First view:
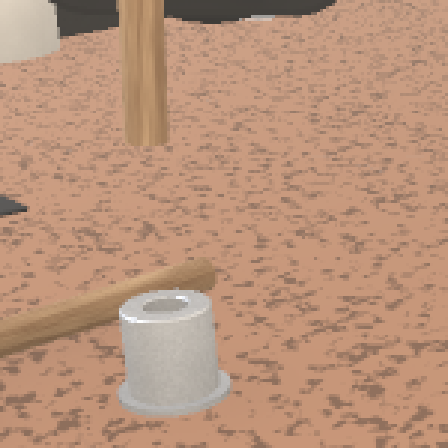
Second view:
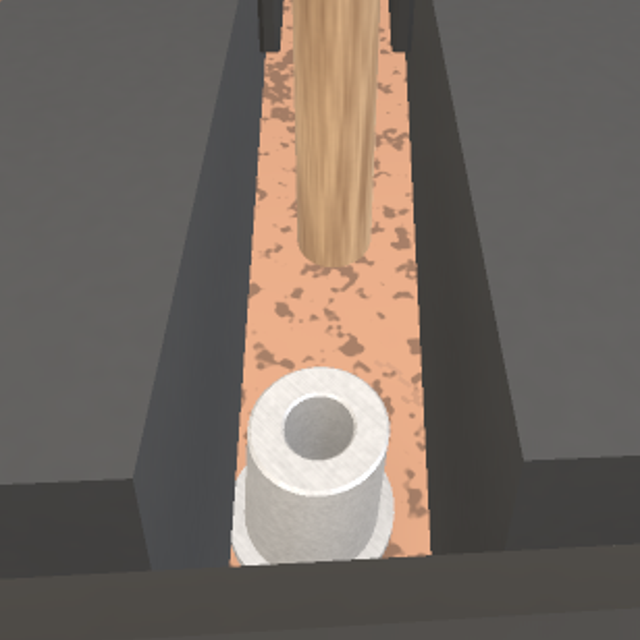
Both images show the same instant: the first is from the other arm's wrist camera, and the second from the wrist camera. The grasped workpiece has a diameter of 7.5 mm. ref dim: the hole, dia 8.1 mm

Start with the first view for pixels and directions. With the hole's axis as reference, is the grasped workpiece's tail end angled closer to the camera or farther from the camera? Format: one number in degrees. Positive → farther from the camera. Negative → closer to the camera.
4
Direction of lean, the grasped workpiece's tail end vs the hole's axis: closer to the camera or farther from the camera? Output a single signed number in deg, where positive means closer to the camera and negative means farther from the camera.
-4
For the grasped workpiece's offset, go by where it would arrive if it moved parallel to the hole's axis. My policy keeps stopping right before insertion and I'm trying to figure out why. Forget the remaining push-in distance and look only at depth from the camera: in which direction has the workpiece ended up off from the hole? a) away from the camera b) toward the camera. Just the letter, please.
b
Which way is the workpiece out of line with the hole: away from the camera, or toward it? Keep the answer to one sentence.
It is out of line toward the camera.
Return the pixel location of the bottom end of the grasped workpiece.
(147, 142)
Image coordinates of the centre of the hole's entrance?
(165, 303)
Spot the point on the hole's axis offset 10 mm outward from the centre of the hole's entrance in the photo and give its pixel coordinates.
(159, 250)
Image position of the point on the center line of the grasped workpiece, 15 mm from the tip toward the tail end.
(143, 53)
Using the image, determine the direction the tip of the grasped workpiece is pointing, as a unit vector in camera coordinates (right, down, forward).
[-0.01, 0.96, 0.29]
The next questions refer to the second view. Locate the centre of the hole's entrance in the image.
(319, 425)
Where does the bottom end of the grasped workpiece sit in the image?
(334, 237)
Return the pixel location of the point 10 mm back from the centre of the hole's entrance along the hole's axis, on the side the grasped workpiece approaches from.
(324, 369)
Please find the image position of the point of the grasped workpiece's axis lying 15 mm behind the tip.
(335, 131)
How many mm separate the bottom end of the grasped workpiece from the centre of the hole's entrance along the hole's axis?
29.6 mm
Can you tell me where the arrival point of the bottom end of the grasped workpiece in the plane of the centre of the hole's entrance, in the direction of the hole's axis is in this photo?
(318, 419)
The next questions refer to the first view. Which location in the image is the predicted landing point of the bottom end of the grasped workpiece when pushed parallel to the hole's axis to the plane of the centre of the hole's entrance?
(165, 305)
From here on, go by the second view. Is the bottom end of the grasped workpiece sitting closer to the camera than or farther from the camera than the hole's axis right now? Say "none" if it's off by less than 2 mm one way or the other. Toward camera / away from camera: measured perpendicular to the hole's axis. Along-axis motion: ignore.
none
